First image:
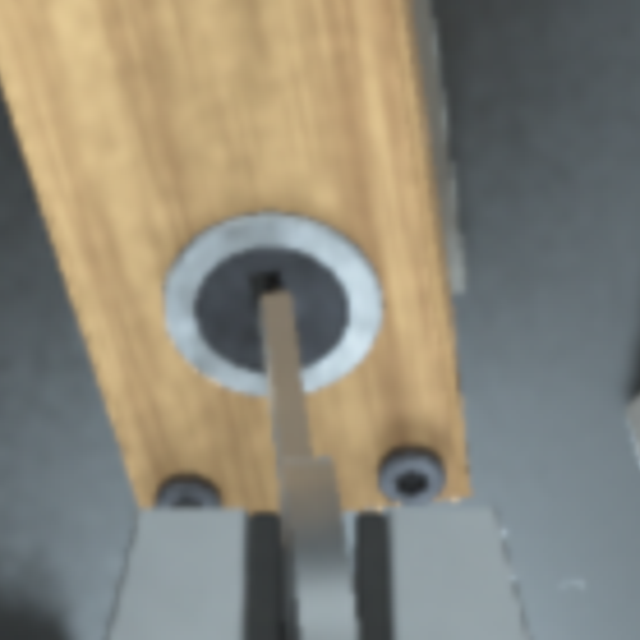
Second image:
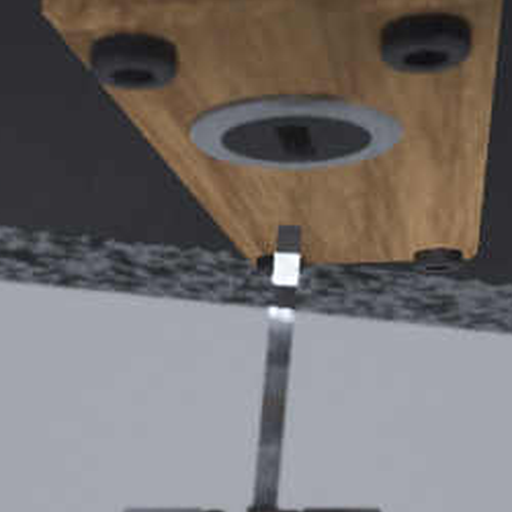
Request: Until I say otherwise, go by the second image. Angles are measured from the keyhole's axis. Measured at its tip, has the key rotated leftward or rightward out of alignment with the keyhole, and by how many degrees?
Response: Rightward, 5°

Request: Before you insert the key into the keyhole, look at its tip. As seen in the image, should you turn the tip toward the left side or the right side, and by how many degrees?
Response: The left side, 5 degrees

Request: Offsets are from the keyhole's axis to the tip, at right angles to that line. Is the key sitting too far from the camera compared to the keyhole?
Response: Yes

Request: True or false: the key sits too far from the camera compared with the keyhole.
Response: True

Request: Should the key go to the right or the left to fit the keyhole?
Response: It should go to the right.

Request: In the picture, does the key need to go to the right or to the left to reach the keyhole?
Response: It needs to go to the right.

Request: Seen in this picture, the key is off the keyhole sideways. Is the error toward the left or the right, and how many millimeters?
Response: Toward the left, 0.6 mm
